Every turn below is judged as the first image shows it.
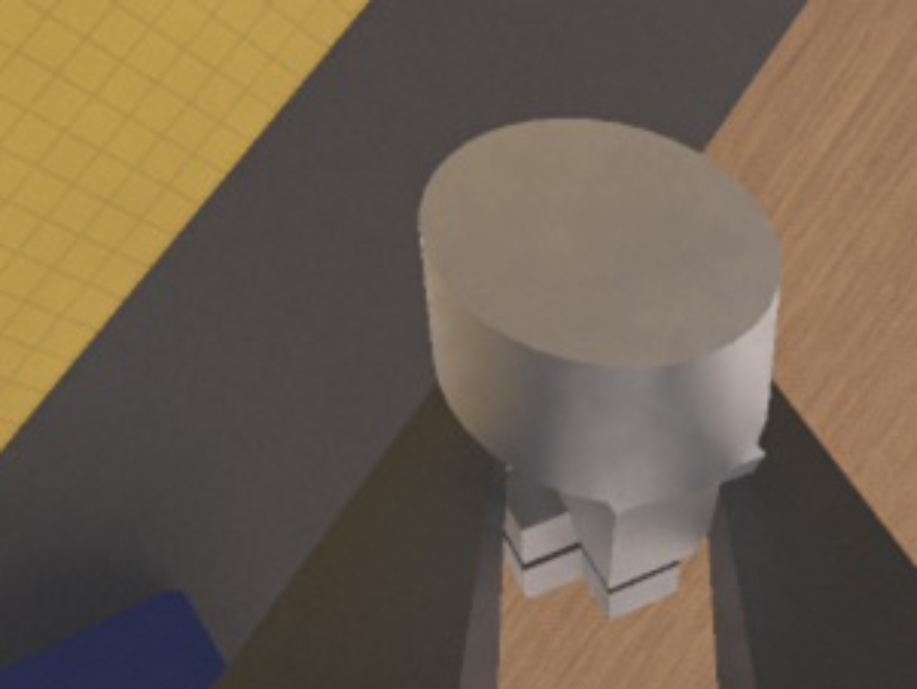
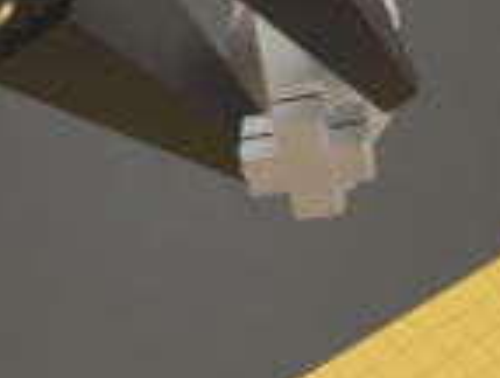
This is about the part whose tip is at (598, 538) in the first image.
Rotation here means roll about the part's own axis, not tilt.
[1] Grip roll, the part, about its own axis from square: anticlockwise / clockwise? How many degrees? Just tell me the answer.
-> Anticlockwise, 26°

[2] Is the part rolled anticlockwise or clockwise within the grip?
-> Anticlockwise
